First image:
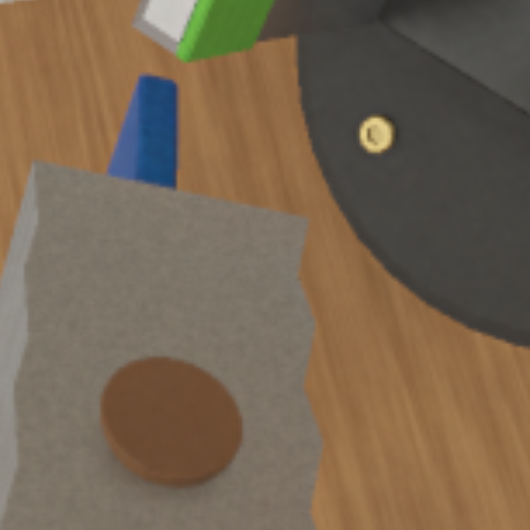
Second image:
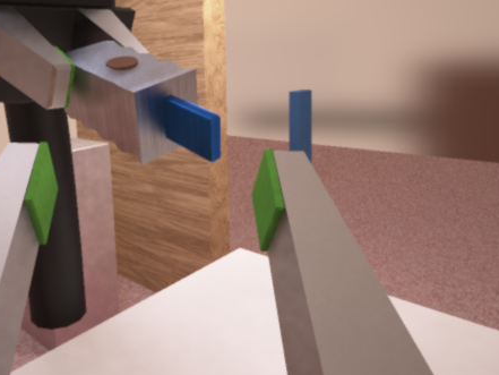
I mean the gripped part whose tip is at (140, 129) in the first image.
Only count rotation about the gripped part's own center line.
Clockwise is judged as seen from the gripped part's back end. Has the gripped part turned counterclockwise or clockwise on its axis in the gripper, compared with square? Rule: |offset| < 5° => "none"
Clockwise

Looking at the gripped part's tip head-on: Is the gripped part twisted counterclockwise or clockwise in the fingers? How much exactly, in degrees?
14.0° counterclockwise

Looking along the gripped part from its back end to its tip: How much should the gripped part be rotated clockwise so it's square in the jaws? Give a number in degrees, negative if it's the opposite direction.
-14.0
